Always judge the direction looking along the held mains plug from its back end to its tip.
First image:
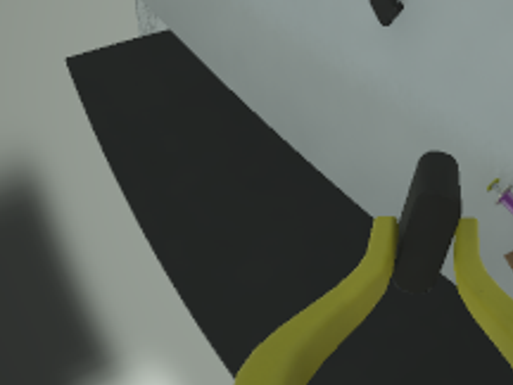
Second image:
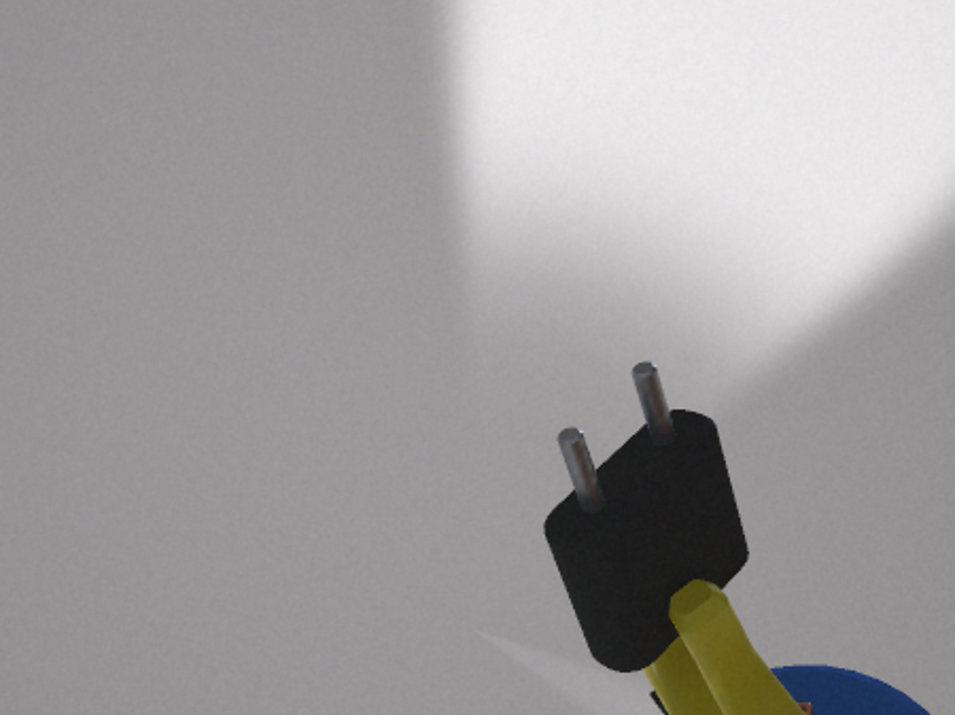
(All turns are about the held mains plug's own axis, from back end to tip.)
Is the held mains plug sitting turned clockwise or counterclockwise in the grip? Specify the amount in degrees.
18.2° clockwise
